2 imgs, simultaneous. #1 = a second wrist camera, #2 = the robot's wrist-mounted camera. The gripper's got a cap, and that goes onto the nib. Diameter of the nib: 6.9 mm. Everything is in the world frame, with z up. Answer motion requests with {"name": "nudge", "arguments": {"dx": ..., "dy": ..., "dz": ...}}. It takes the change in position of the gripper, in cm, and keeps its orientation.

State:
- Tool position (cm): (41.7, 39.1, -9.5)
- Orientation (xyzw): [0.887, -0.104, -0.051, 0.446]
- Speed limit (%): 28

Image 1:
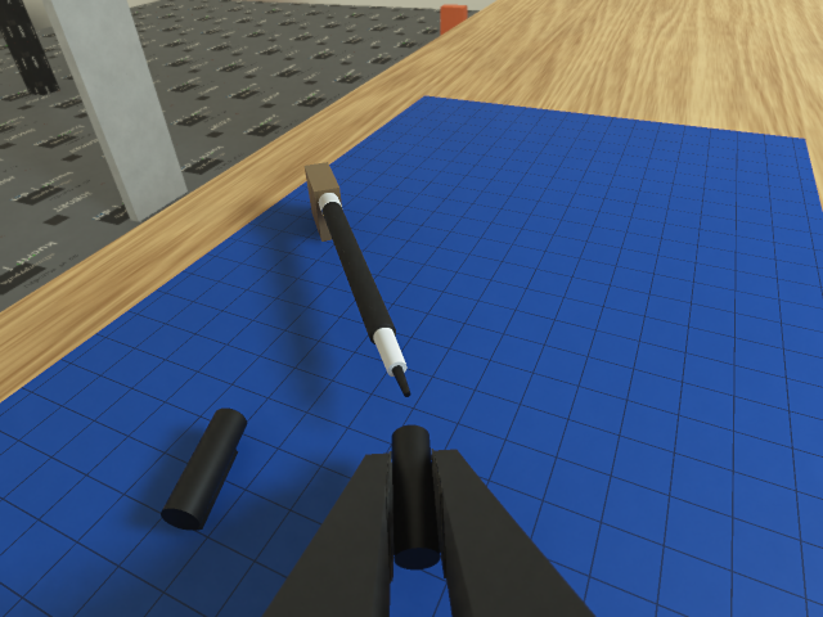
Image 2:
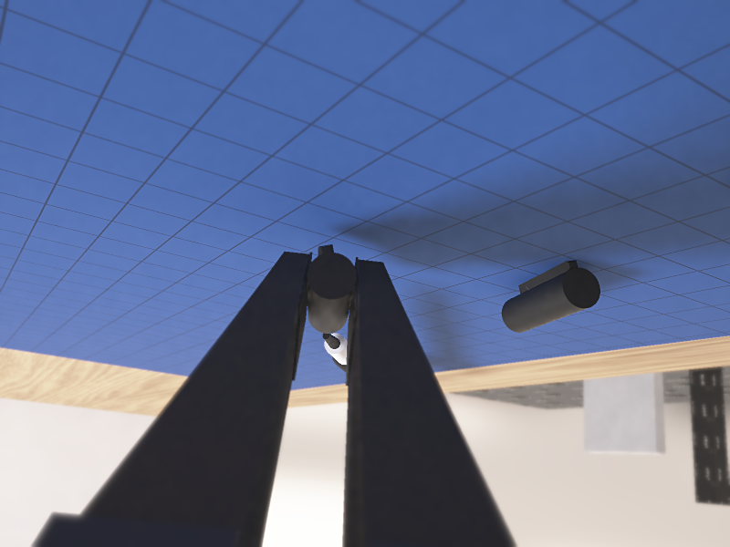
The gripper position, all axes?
(41.7, 39.1, -9.5)
